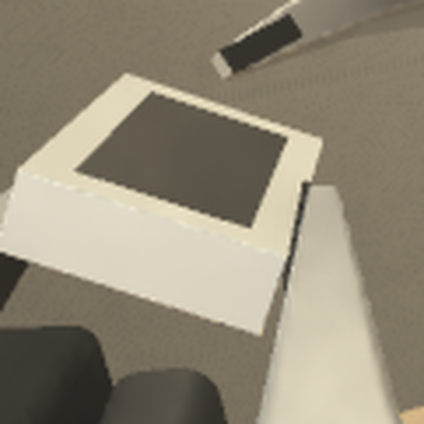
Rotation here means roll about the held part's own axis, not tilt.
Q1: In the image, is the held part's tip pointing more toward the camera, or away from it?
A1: away

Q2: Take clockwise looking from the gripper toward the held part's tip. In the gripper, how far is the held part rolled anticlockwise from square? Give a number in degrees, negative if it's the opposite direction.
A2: -19
